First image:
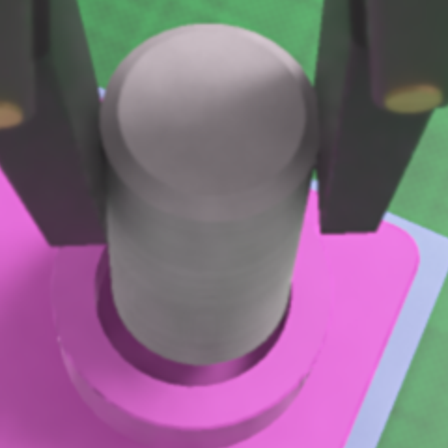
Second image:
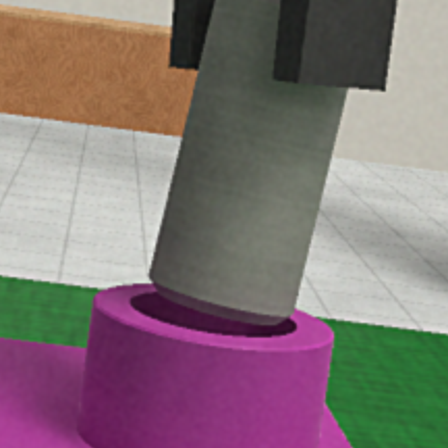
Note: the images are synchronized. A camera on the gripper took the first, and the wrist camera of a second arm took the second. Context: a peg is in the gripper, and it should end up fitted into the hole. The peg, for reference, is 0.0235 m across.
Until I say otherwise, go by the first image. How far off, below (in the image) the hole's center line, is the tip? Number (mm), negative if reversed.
-0.1

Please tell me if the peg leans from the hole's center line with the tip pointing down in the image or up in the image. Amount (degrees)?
7° down

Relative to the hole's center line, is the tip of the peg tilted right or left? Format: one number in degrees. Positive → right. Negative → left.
1

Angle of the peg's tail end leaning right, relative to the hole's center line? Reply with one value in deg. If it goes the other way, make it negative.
-1

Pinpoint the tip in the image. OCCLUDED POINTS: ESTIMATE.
[200, 286]

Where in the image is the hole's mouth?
[193, 289]

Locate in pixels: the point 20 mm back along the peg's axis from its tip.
[204, 226]

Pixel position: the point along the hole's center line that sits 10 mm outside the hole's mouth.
[195, 270]

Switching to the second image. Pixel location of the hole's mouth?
[212, 313]

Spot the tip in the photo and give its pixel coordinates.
[217, 306]

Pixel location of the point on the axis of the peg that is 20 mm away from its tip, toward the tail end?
[247, 182]

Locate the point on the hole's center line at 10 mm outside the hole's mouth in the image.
[221, 250]

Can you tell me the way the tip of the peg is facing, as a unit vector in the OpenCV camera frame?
[-0.24, 0.97, -0.01]

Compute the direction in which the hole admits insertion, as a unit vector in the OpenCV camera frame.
[-0.13, 0.99, 0.05]

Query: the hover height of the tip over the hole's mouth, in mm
1.4

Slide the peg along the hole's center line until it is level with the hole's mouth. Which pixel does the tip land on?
[216, 314]

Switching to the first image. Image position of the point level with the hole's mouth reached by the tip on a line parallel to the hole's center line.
[200, 289]
